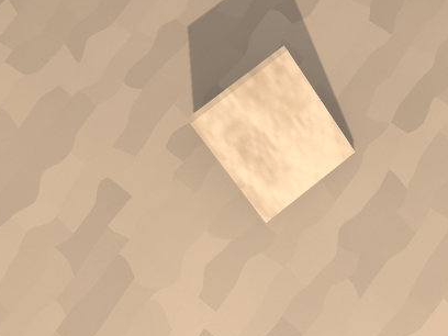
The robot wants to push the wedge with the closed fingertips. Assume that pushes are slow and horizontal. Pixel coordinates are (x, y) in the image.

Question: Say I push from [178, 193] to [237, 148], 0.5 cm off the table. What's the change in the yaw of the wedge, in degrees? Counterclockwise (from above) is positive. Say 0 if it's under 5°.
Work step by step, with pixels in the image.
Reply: In the image, it goes mostly right.
The center of mass is at [264, 125].
The push's line passes through the center of mass.
Pushing right, through the center of mass, slides it with almost no turn.
Answer: 0
